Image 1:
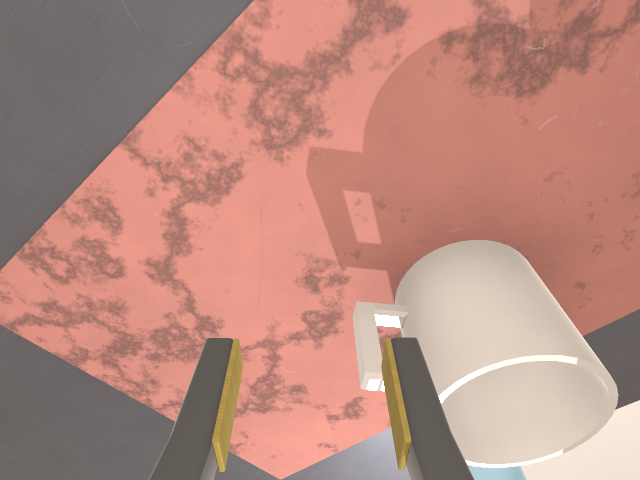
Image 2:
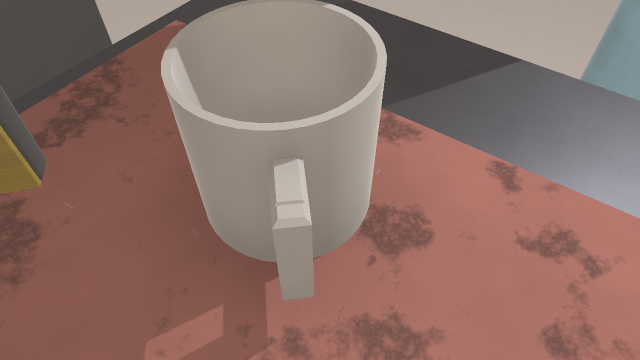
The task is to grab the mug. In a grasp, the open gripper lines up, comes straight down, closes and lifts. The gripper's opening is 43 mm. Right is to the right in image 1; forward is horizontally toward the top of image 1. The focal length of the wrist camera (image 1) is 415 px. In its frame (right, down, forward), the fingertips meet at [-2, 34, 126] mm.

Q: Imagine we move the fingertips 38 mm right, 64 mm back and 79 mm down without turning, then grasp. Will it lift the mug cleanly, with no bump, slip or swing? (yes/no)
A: yes
